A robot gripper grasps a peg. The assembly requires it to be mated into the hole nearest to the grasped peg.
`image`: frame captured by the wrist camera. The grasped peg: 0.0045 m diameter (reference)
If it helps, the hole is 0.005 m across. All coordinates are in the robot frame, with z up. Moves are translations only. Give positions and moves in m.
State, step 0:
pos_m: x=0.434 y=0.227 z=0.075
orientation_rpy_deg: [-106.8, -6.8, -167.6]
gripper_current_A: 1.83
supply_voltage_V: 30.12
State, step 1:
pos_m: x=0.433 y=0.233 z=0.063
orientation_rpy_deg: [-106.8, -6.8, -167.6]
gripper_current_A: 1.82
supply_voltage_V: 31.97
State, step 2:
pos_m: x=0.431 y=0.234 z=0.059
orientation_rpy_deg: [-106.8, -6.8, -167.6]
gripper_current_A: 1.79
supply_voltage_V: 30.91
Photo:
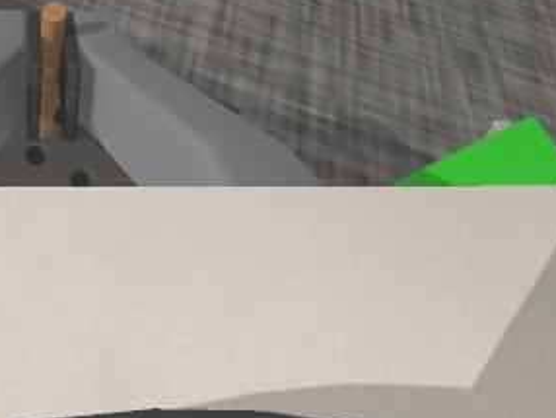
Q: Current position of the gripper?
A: x=0.431 y=0.234 z=0.059
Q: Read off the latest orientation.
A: [-106.8, -6.8, -167.6]
